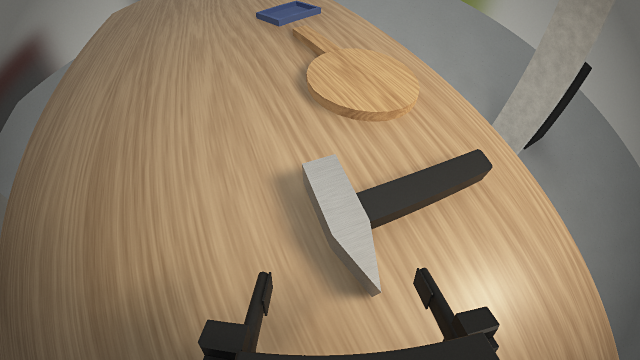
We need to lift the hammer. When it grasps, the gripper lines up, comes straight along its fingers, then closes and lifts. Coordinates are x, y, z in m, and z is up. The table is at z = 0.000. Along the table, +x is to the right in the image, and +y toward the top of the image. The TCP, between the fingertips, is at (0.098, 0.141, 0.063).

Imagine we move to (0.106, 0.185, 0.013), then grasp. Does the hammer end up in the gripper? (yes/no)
yes

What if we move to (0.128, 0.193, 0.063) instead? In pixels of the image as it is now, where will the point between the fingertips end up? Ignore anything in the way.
(393, 186)

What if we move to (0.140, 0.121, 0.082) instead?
(450, 310)

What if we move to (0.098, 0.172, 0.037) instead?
(339, 238)

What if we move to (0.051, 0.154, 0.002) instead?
(269, 274)

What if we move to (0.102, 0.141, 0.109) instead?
(374, 254)

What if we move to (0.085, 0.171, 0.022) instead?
(317, 246)

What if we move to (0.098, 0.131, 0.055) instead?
(344, 302)
